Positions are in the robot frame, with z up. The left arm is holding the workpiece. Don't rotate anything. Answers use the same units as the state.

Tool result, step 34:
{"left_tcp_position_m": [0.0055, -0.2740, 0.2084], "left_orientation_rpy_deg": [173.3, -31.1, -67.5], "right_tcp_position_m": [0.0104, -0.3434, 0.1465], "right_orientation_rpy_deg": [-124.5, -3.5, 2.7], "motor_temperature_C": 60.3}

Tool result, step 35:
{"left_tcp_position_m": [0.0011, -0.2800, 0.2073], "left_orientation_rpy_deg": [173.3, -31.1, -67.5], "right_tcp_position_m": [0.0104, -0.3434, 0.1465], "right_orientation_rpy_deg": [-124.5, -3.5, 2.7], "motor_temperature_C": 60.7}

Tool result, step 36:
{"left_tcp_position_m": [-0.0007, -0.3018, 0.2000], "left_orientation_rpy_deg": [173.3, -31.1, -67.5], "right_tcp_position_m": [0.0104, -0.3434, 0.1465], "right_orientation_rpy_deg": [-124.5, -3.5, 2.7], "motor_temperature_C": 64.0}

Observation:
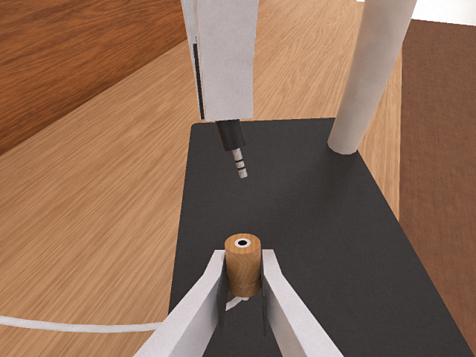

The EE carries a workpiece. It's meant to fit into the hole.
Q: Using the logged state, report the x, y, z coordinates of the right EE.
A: [0.0104, -0.3434, 0.1465]
